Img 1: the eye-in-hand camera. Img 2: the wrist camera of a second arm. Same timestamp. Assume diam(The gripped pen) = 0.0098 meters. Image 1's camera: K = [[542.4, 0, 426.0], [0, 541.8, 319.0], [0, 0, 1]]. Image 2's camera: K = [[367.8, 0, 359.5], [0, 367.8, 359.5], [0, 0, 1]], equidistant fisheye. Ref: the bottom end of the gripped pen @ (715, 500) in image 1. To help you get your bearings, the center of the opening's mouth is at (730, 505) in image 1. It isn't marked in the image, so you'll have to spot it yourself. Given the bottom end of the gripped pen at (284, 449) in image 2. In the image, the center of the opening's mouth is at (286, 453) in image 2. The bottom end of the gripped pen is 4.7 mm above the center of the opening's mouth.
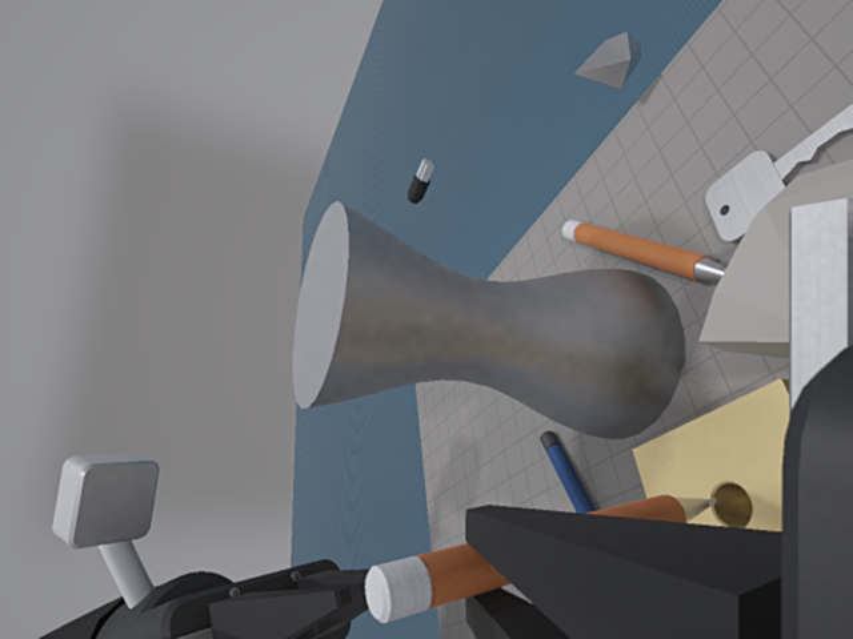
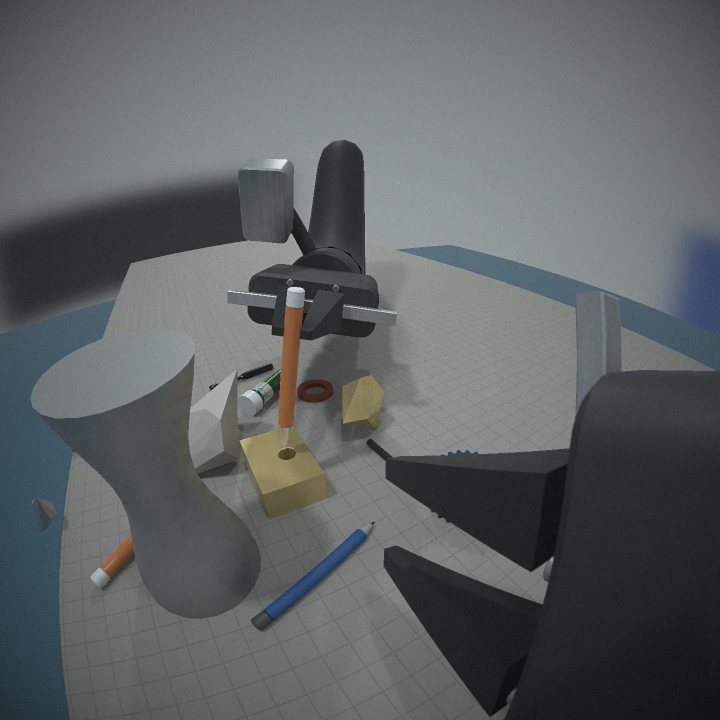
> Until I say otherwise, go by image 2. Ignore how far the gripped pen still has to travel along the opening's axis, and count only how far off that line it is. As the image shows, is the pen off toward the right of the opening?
No

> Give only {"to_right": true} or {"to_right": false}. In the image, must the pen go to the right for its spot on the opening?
{"to_right": true}

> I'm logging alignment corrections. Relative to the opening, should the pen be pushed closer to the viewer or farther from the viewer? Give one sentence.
It should be pushed farther from the viewer.

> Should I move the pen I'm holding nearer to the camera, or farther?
I should move it farther.

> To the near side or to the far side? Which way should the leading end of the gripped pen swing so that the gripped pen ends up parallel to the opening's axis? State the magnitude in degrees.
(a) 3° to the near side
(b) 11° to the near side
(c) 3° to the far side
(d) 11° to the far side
c

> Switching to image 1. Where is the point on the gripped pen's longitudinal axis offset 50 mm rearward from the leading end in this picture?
(588, 535)

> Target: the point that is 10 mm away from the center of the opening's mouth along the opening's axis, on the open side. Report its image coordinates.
(706, 504)

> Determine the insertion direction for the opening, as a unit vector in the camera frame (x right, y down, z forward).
[0.91, 0.15, 0.40]

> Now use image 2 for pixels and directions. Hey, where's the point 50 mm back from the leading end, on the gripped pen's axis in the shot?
(288, 381)

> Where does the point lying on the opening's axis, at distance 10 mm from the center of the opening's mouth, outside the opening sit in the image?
(284, 441)

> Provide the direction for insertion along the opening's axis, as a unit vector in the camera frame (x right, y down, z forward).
[0.01, 0.89, 0.46]

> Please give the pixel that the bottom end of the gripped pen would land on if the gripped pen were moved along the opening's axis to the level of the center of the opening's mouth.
(285, 454)

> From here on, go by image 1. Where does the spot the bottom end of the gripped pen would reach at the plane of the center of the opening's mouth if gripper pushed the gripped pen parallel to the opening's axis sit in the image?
(726, 500)

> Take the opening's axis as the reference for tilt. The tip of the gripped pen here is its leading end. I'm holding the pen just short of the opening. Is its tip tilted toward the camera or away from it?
Away from the camera.

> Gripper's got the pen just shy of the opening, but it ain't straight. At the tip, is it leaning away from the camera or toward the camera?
Away
